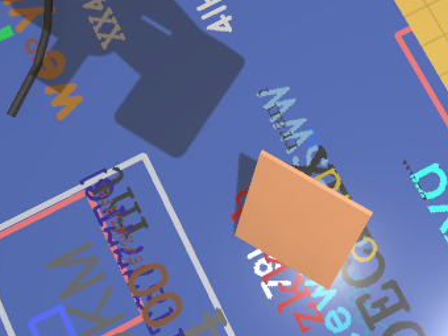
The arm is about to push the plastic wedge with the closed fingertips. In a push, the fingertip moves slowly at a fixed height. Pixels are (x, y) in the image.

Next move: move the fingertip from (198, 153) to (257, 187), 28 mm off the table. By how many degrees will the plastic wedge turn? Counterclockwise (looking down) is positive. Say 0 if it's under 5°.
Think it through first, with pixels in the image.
In the image, it goes mostly right.
The center of mass is at (305, 216).
The push's line passes through the center of mass.
Pushing right, through the center of mass, slides it with almost no turn.
Answer: 0
